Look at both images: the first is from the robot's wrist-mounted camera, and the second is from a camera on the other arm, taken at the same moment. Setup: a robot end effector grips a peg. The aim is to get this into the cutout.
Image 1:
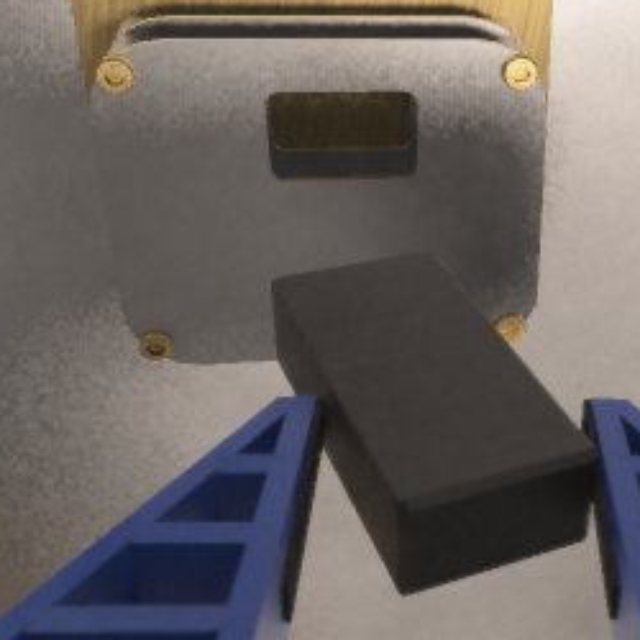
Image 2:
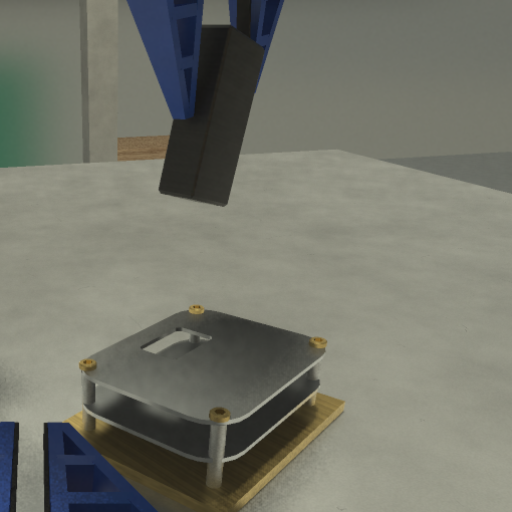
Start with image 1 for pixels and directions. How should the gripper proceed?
Swing the peg's back end 16° left, pivoting on its leading end. Move the peg 3.8 mm toward the camera. Then push it straight in.
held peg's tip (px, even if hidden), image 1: (354, 303)
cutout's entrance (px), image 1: (343, 136)
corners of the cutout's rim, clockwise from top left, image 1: (264, 92), (416, 91), (417, 177), (271, 181)
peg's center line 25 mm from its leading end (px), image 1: (417, 397)
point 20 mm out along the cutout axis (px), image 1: (346, 181)
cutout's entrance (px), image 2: (176, 342)
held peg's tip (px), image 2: (192, 200)
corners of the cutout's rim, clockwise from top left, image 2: (137, 347), (178, 326), (214, 337), (174, 360)
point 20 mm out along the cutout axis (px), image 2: (179, 293)
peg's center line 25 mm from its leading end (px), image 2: (210, 123)
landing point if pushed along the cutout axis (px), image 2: (184, 345)
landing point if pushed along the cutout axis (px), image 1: (344, 156)
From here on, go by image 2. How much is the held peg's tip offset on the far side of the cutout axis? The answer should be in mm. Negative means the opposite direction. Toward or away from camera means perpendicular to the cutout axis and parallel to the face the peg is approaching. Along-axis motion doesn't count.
-2.2
